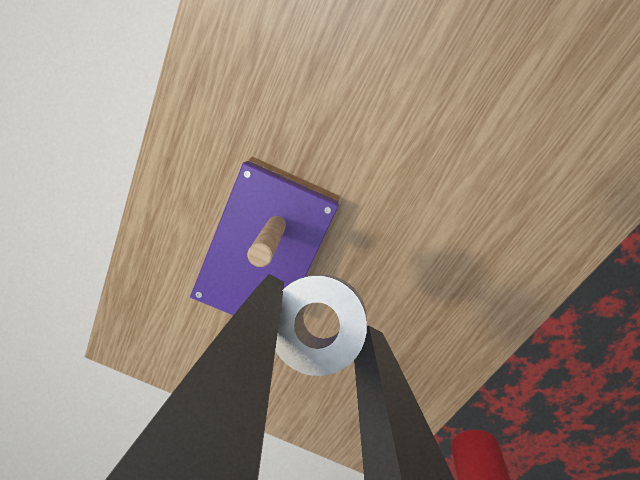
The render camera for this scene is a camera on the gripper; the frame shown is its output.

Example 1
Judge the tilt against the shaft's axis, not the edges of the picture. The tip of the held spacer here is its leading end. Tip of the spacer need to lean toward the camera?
Yes

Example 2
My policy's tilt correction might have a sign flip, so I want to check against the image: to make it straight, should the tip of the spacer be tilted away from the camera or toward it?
The tip should be tilted toward the camera.

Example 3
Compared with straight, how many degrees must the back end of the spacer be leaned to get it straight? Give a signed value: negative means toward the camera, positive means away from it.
+16°

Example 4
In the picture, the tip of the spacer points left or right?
right

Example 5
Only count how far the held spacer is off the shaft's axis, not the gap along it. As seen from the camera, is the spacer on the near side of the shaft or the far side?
far

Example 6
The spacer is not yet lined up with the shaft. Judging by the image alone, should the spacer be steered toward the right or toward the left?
Toward the left

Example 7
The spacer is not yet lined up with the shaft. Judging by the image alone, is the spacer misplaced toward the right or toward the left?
Toward the right

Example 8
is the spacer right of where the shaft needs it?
yes
